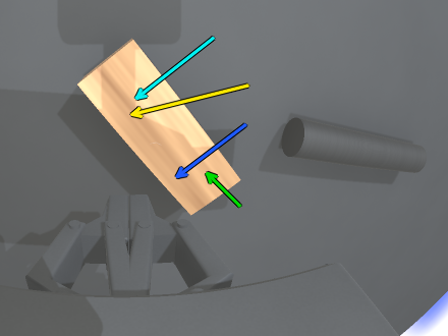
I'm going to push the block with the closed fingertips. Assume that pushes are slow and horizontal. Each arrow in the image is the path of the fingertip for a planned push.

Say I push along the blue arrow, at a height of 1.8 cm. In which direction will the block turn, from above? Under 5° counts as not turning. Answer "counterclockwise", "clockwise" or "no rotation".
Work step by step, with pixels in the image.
The push goes from [245, 125] to [177, 176].
In the image, it goes mostly left.
The center of mass is at [163, 129].
The push's line passes below the center of mass.
Pushing left, below the center of mass, turns it clockwise.
Answer: clockwise
